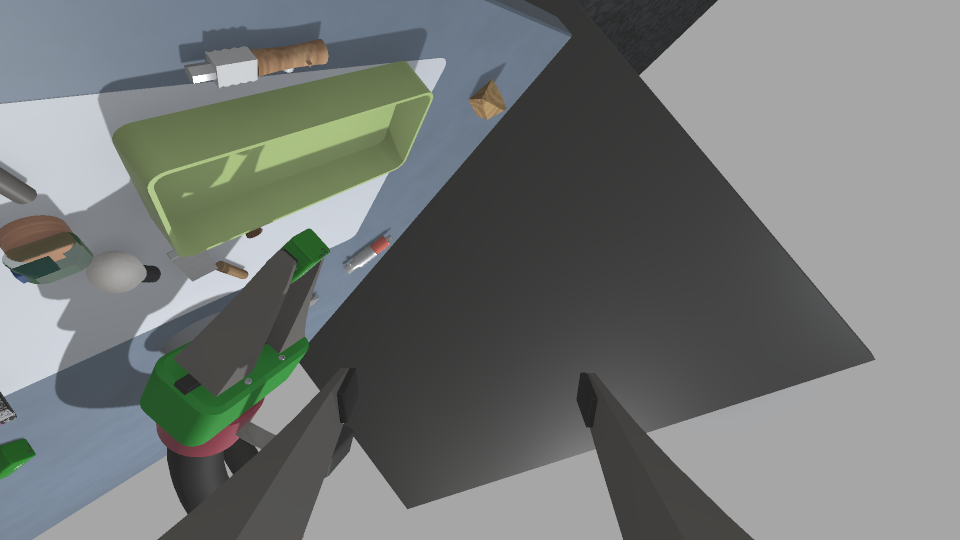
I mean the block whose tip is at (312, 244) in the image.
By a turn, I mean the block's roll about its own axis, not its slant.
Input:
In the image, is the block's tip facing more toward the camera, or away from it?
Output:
toward
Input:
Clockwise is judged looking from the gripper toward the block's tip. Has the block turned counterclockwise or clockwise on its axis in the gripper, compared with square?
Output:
clockwise
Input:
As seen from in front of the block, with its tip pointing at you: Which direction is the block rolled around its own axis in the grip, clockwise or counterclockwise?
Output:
counterclockwise
